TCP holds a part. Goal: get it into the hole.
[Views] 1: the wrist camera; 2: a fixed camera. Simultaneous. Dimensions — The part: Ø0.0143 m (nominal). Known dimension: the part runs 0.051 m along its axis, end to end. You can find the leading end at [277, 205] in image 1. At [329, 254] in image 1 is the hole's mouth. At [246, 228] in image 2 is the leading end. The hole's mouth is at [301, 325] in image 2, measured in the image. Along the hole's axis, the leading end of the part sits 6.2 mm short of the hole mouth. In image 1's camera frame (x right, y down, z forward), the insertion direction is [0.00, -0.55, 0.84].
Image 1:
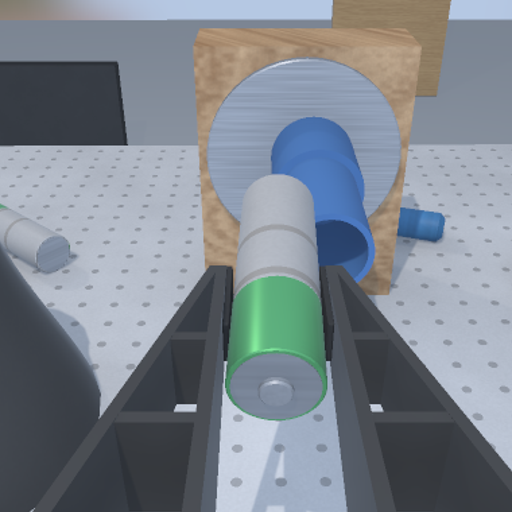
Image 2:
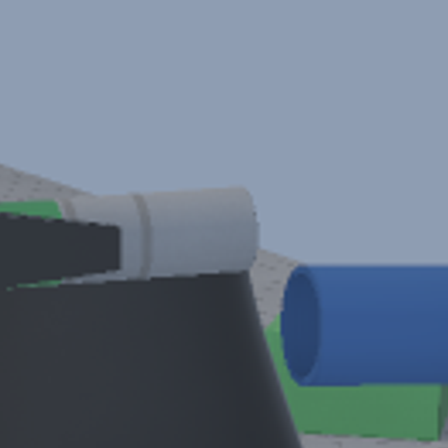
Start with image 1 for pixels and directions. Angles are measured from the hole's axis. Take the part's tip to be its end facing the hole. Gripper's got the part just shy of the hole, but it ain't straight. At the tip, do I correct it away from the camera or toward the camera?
Away
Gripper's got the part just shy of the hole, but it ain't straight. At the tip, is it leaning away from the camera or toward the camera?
Toward
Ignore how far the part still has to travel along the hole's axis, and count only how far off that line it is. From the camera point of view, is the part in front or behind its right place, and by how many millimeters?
In front, 17 mm
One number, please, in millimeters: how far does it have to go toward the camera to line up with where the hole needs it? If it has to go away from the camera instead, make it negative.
-17 mm
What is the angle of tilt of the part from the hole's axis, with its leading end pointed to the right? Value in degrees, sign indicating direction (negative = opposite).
2
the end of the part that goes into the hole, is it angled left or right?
right
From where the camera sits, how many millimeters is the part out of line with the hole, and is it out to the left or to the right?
9 mm, to the left
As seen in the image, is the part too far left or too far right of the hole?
Too far left
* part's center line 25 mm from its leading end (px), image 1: [277, 280]
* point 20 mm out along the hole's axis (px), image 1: [338, 306]
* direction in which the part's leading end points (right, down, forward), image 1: [0.03, -0.61, 0.79]
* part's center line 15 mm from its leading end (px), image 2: [161, 234]
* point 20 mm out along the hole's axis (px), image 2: [187, 326]
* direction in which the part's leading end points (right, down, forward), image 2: [0.97, -0.06, 0.22]
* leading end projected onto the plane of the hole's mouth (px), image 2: [280, 228]
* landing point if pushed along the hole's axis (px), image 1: [277, 192]
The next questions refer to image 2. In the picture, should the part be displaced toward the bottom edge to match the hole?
Yes
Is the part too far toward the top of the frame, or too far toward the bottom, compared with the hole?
Too far toward the top
